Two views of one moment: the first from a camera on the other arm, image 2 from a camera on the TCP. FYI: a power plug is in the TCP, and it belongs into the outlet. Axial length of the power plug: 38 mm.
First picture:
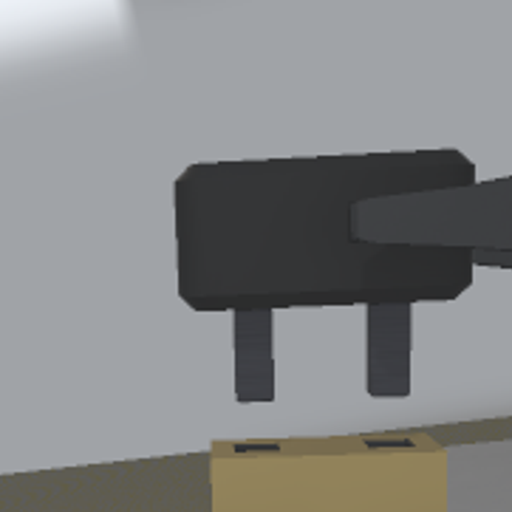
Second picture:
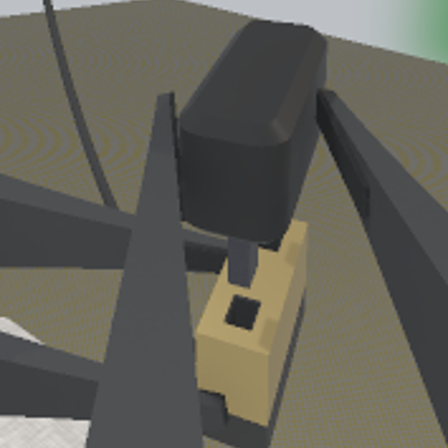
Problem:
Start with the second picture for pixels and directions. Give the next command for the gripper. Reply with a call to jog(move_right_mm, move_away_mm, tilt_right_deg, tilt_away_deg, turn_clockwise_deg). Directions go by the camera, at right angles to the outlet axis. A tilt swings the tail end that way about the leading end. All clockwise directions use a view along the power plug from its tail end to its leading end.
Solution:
jog(0.0, -0.1, 0, 0, 0)
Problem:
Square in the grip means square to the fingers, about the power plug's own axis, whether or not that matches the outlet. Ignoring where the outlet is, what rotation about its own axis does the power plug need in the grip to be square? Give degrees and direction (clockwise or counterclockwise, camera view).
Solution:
23° counterclockwise
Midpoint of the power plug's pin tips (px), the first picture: (321, 398)
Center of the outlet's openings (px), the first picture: (322, 445)
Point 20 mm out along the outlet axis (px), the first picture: (320, 326)
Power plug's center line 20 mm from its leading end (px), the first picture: (319, 276)
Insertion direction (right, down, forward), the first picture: [0.05, 0.98, 0.18]
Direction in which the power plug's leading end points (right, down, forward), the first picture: [0.05, 0.98, 0.18]
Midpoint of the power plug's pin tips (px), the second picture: (257, 238)
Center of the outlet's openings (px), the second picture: (256, 272)
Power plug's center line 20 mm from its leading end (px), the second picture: (258, 150)
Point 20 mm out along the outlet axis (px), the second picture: (258, 187)
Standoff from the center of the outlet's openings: 8 mm
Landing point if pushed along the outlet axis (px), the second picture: (257, 272)
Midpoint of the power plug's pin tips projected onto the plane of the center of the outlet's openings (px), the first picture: (321, 445)
